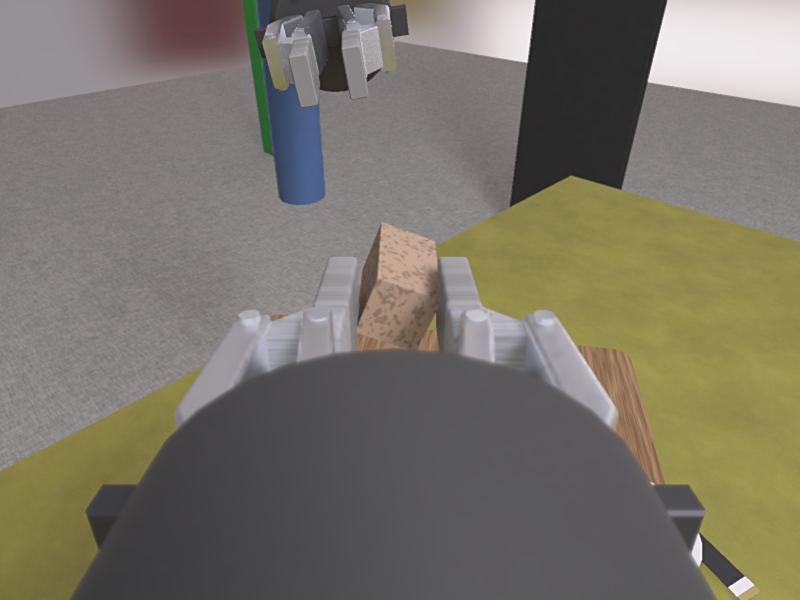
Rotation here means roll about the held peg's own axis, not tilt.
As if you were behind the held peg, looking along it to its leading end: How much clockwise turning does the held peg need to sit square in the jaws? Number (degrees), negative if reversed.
-21
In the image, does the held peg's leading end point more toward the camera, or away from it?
Away
